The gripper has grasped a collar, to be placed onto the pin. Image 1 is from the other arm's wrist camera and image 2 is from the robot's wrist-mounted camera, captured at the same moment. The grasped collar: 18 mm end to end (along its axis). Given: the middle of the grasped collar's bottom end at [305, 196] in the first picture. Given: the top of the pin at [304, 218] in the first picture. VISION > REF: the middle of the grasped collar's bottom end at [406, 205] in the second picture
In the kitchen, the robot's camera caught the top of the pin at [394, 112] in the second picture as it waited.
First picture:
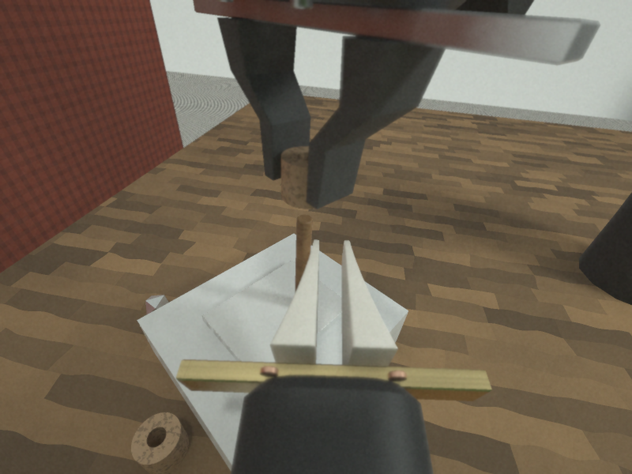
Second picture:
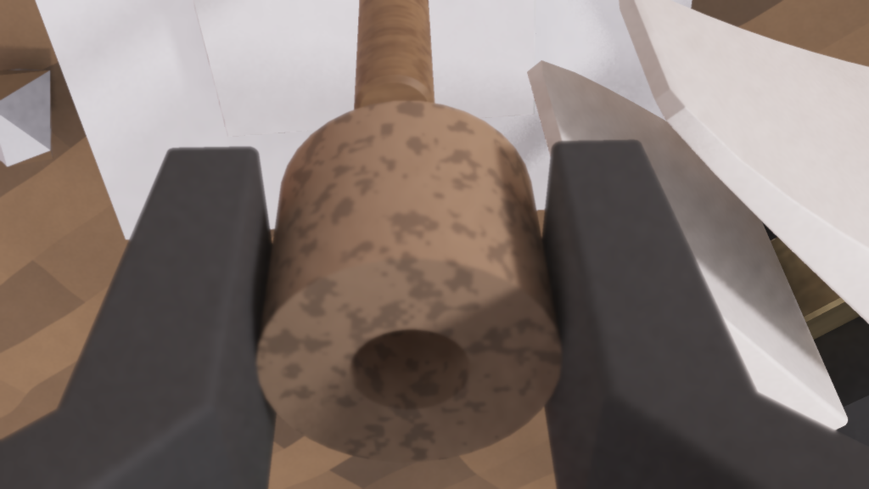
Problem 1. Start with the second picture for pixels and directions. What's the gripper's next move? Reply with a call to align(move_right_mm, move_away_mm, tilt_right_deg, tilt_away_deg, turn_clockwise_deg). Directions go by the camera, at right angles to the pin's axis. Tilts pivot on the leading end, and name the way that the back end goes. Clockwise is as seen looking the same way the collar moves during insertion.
align(-0.9, -0.8, 0, 1, 0)
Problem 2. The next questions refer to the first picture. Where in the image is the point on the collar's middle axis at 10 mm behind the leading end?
[306, 174]
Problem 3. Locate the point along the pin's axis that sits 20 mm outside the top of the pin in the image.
[306, 178]
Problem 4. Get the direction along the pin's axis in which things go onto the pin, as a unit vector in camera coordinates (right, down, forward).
[-0.06, 0.78, 0.62]
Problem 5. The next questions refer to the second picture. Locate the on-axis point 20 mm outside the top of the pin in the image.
[395, 265]
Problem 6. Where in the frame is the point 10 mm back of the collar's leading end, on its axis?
[408, 291]
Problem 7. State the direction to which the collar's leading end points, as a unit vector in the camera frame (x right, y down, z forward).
[-0.04, -0.66, 0.75]
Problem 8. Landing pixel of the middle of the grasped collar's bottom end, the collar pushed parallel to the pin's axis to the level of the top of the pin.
[405, 119]
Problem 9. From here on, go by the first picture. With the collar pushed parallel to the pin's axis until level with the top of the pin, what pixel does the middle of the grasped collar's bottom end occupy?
[304, 220]
